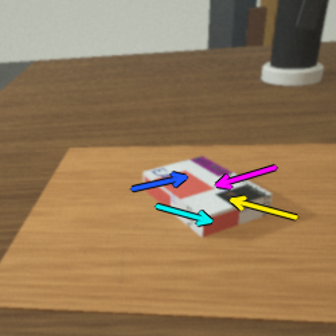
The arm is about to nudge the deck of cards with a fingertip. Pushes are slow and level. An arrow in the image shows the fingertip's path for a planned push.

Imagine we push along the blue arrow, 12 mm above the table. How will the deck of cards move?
It slides, and turns clockwise by about 30° (seen from above).
